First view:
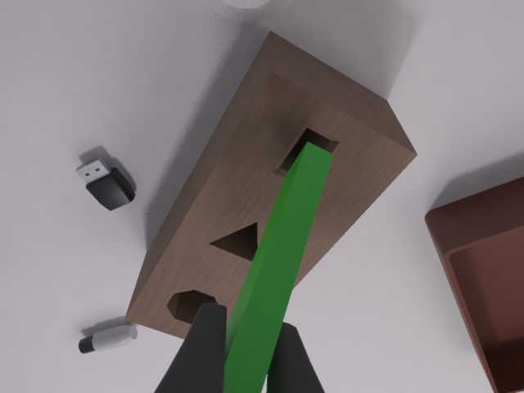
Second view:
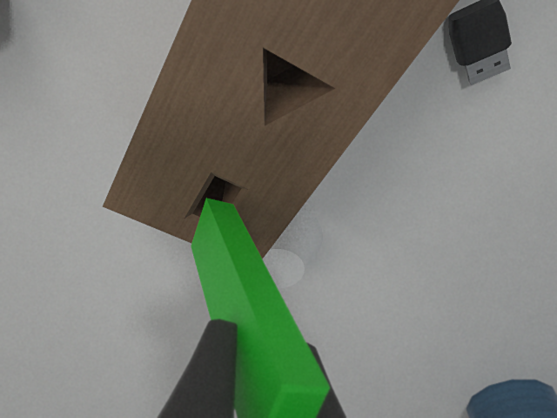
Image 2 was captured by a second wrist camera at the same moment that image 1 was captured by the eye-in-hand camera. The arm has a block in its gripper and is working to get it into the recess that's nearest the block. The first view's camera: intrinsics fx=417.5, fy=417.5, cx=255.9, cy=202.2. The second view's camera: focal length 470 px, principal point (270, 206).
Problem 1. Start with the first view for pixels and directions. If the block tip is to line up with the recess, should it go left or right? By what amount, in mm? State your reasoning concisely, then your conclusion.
Leading end at (309, 163), recess at (305, 157)
Gap along the axis ≈ 7.6 mm
Pushed straight in, it lands at (307, 151)
Its miss has a component of 3.4 px right
Scale that way ≈ 2.9 px/mm
Offset = 3.4 / 2.9 = 1.2 mm
Answer: Left, 1.2 mm

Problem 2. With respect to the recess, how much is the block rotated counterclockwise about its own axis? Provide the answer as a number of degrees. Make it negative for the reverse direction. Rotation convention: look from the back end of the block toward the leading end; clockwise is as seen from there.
7

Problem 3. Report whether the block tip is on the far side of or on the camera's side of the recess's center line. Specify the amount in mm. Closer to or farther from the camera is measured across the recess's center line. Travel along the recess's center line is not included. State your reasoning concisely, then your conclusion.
The first view: leading end at (309, 163), recess at (305, 157)
The second view: leading end at (211, 224), recess at (215, 204)
Let g be the gap along the axis, d the offset away from the first view's camera, and s the offset to the right in the first view
s ≈ 1.2 mm
In the first view it looks 2.1 mm out along the axis: 0.52 g + 0.85 d - 0.01 s = 2.1
In the second view it looks 6.5 mm out along the axis: 0.61 g - 0.72 d + 0.32 s = 6.5
Solving: g = 7.5 mm, d = -2.1 mm
Answer: Camera's side, 2.1 mm

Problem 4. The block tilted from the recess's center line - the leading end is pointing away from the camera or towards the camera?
Towards
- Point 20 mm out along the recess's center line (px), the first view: (309, 190)
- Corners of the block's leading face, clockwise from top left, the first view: (309, 142), (330, 153), (309, 181), (290, 171)
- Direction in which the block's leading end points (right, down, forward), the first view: [0.31, -0.73, 0.61]
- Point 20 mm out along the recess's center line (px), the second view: (208, 244)
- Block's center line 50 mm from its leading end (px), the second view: (247, 316)
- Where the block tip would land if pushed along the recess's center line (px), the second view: (214, 210)
